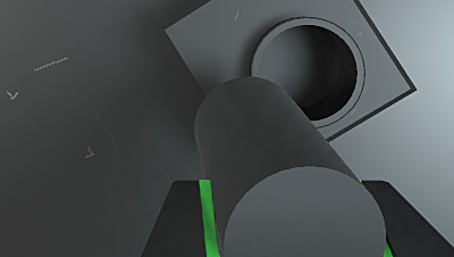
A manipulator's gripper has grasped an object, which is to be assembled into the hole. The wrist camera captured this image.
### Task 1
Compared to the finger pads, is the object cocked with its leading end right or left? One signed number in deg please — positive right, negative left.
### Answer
-1.5
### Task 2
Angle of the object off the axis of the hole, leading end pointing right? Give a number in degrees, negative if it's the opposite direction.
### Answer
-8.2
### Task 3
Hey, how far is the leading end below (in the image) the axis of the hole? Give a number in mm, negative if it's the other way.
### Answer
+11.1
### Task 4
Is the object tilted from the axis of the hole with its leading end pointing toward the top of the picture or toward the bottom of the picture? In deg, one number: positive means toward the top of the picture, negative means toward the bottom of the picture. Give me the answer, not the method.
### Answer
+9.9
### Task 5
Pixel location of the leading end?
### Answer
(246,127)
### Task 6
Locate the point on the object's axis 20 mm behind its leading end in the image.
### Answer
(265,163)
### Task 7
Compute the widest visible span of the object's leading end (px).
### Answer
106
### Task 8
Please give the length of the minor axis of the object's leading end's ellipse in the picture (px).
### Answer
99
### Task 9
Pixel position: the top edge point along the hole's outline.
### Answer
(307,24)
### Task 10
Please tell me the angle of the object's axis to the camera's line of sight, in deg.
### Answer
22.4
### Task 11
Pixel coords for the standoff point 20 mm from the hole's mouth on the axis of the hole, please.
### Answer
(319,81)
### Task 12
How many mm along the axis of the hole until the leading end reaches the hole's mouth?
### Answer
Can't tell exactly from nearly end-on: about 8 to 25 mm. A look from the side would help.
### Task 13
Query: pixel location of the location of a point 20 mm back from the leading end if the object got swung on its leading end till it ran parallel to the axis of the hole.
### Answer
(250,146)
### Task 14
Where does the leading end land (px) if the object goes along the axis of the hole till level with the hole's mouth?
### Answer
(244,116)
